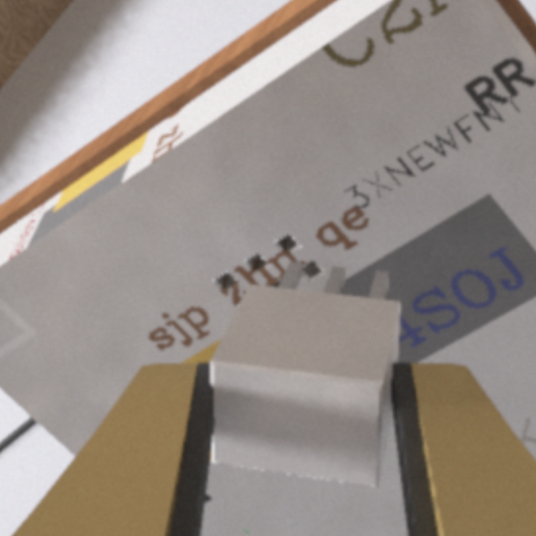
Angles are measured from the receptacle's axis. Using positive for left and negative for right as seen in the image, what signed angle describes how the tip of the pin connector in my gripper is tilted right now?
-9°
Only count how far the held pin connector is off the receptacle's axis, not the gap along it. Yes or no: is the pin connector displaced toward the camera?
Yes
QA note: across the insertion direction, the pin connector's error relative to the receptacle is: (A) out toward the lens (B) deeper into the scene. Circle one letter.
A
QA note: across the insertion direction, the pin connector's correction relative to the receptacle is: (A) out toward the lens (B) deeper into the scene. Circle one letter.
B
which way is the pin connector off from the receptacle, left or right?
right
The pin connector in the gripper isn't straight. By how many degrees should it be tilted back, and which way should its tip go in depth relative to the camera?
8°, tip toward the camera
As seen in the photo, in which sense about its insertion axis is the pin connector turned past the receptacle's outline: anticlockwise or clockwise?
clockwise
